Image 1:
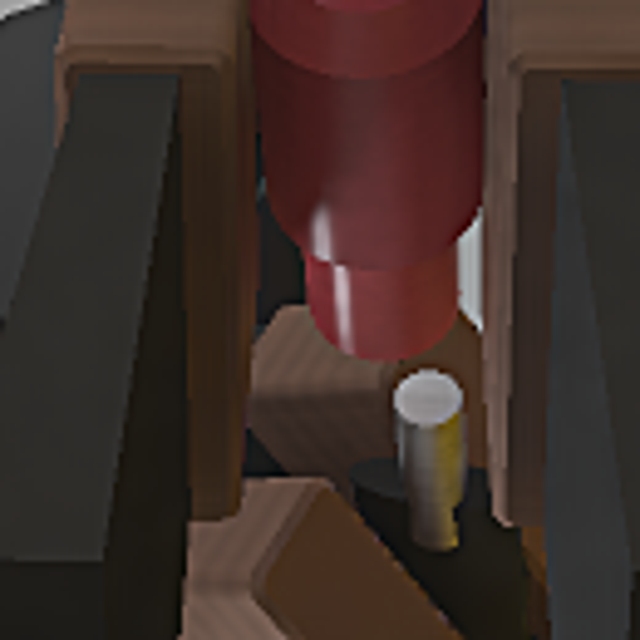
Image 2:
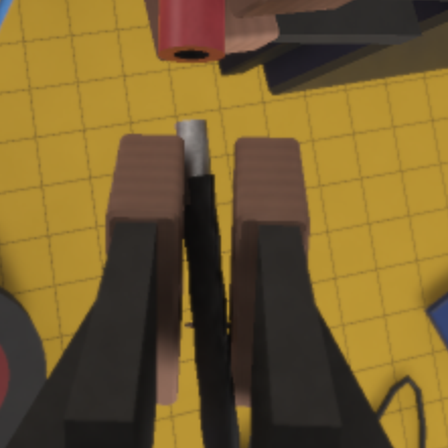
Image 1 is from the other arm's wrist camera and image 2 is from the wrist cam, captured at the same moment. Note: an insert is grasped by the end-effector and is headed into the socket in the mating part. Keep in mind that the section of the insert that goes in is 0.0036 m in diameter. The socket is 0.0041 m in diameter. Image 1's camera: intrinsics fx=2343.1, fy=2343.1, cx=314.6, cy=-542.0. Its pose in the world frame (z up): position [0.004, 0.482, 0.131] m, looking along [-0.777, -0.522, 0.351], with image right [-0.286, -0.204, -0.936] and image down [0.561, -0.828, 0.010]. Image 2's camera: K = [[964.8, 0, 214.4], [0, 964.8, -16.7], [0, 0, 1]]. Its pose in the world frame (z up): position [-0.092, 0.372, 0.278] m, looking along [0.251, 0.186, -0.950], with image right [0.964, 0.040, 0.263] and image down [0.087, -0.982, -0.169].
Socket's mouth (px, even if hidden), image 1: [384, 293]
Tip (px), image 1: [428, 398]
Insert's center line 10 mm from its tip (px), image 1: [439, 528]
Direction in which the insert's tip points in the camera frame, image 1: [-0.09, -0.89, -0.45]
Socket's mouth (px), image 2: [191, 54]
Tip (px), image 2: [190, 121]
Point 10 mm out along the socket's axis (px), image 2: [190, 140]
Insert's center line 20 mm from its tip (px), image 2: [207, 302]
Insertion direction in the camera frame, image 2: [0.00, -0.94, 0.33]
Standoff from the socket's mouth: 7 mm
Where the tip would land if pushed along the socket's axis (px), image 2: [191, 59]
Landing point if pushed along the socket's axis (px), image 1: [423, 311]
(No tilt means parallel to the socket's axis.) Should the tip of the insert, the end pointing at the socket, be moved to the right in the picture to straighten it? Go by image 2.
Yes
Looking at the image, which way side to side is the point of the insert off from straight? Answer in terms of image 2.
Left
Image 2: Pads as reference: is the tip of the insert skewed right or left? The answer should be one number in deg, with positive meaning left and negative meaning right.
7
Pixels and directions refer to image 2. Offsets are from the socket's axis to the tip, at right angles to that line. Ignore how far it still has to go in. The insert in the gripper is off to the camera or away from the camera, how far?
Away from the camera, 2 mm.
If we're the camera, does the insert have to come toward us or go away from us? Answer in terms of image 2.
toward us
